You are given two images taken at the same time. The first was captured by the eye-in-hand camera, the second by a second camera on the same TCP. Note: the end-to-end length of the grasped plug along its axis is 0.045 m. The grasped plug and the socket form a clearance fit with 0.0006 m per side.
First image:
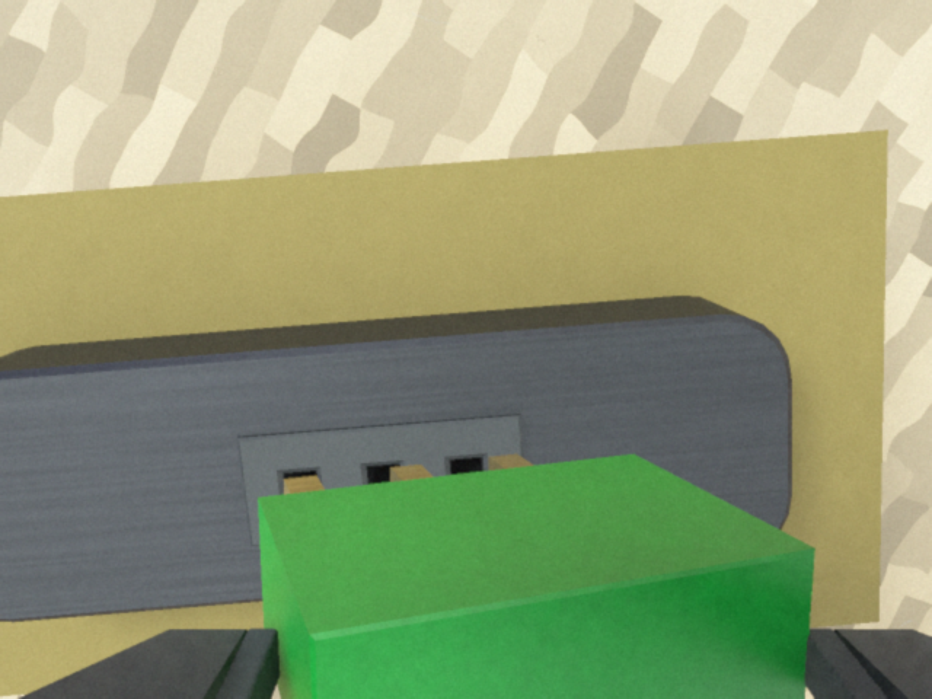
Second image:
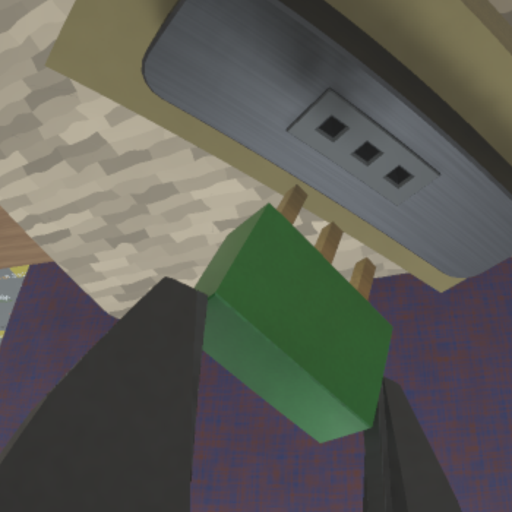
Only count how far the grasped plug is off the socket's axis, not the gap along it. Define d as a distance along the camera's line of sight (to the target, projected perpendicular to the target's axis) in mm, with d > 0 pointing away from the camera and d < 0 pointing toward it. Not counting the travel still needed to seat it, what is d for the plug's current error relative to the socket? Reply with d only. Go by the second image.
2.6
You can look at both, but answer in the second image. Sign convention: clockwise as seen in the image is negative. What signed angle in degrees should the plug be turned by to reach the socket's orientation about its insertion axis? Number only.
4
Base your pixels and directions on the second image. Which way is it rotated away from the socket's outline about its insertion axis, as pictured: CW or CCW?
CW
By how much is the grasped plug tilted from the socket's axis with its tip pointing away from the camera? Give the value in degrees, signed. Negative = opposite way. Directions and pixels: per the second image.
13
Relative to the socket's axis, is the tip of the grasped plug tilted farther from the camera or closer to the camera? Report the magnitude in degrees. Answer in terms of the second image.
farther, 13°
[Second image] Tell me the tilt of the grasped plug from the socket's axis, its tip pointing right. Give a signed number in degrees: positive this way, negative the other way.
12
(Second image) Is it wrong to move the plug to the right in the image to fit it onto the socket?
No
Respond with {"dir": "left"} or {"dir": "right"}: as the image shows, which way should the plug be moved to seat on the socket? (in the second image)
{"dir": "right"}
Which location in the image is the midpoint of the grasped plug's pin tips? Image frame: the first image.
(405, 481)
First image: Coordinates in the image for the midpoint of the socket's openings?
(384, 482)
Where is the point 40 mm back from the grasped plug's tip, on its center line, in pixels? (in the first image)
(558, 646)
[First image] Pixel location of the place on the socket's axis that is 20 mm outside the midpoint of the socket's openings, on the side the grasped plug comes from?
(374, 538)
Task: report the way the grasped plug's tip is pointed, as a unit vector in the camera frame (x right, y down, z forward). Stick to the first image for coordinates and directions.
[-0.34, -0.16, 0.93]
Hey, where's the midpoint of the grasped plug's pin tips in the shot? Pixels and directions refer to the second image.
(332, 230)
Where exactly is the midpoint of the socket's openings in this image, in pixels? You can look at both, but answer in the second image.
(367, 153)
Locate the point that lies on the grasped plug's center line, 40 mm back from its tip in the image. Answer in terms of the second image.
(282, 359)
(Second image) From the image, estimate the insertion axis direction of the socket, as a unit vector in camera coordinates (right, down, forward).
[0.00, -0.84, 0.54]
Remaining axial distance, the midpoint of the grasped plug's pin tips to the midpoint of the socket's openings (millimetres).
24.3 mm
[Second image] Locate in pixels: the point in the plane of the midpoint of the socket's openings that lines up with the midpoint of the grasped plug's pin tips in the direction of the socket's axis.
(331, 163)
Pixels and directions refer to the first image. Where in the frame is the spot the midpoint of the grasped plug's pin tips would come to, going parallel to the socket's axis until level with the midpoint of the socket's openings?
(412, 423)
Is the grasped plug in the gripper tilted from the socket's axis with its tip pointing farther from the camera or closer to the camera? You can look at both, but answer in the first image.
farther
